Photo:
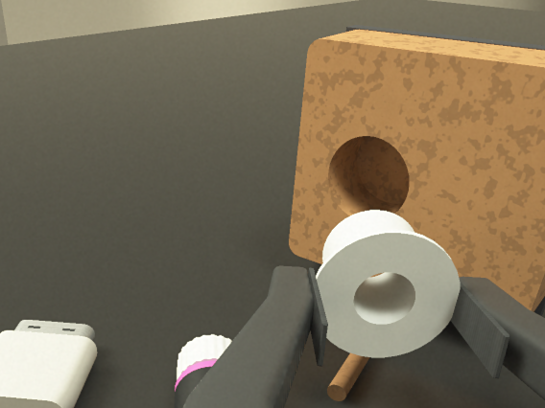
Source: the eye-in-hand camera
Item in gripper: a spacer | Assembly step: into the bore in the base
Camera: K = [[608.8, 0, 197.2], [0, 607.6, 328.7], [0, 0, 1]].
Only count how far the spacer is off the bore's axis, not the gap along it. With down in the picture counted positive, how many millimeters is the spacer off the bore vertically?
9.5 mm
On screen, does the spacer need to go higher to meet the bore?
Yes
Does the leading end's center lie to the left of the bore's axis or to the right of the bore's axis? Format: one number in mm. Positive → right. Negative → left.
+19.3
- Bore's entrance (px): [367, 180]
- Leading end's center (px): [369, 254]
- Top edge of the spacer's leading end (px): [377, 210]
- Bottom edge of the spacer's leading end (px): [363, 294]
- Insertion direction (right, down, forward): [0.64, -0.43, 0.64]
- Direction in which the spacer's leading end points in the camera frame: [0.10, -0.54, 0.84]
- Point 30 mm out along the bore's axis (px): [323, 206]
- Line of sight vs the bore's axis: 30 degrees
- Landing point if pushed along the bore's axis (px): [414, 219]
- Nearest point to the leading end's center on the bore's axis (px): [318, 209]
